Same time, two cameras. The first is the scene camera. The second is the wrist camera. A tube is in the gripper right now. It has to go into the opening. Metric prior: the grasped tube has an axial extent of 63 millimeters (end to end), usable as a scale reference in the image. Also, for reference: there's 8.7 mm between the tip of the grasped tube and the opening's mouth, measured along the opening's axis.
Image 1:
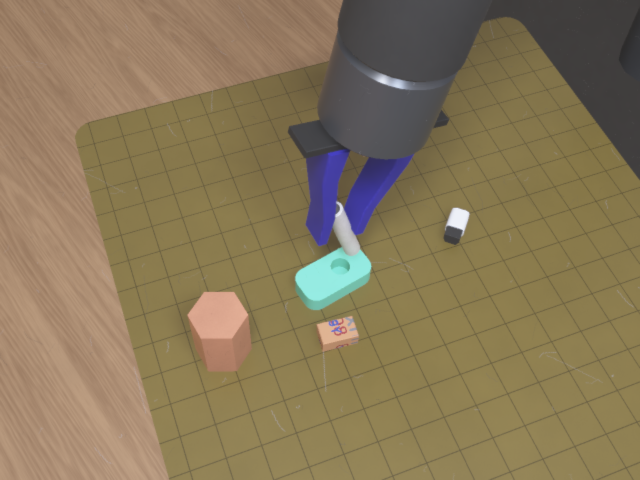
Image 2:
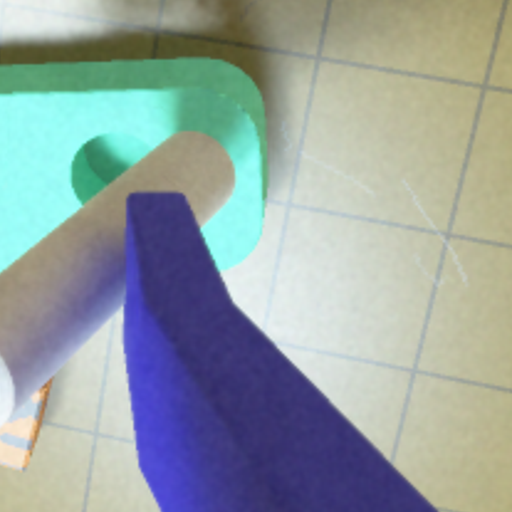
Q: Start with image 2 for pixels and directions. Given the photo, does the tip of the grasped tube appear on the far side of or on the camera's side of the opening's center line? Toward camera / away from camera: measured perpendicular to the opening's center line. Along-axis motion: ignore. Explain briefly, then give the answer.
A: Image 2: leading end at [194, 172], opening at [117, 177]
Image 1: leading end at [351, 248], opening at [340, 266]
Let g be the gap along the axis, d the offset away from image 2's camera, and s the offset to the right in image 2
s ≈ 10.2 mm
In image 2 it looks -4.7 mm out along the axis: 0.41 g + 0.91 d - 0.06 s = -4.7
In image 1 it looks 13.9 mm out along the axis: 0.52 g - 0.81 d + 0.25 s = 13.9
Solving: g = 8.7 mm, d = -8.4 mm
So: camera's side
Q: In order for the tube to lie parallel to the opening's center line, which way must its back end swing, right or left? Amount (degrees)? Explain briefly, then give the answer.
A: Leading end at [194, 172]
50 mm back along its center line: [22, 325]
If it were straight, that would be at [147, 348]
The difference has a component of 126.1 px left
At about 9.3 px/mm, that's 126.1 / 9.3 = 13.6 mm
Its back end leans asin(13.6 / 50) = 16° that way, so its leading end points right
So: right, 16°
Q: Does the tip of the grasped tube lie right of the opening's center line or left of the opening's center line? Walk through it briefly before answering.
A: Leading end at [194, 172], opening at [117, 177]
Gap along the axis ≈ 8.7 mm
Pushed straight in, it lands at [200, 150]
Its miss has a component of 69.9 px right
Scale that way ≈ 6.85 px/mm
Offset = 69.9 / 6.85 = 10.2 mm
So: right
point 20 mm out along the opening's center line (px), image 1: [341, 251]
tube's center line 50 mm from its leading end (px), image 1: [337, 217]
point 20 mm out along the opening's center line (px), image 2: [95, 233]
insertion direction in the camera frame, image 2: [0.21, -0.33, 0.92]
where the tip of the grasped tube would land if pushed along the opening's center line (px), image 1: [351, 254]
